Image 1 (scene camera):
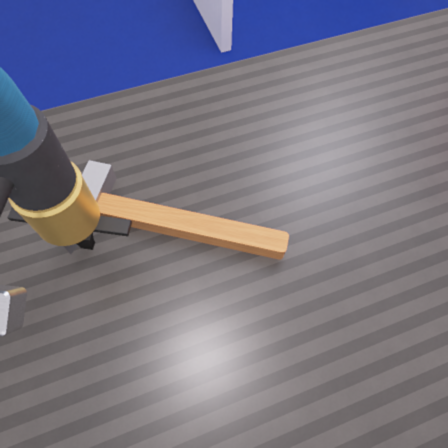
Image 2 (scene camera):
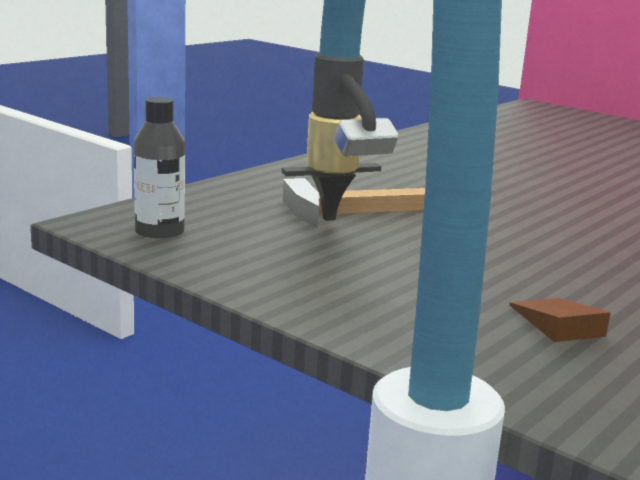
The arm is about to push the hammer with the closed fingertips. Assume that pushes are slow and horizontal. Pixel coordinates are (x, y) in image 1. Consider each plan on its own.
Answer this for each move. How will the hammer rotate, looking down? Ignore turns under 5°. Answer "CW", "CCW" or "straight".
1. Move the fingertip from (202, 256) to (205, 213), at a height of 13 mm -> CCW
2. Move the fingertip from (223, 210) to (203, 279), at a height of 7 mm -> CW
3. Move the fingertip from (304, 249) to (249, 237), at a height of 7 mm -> straight
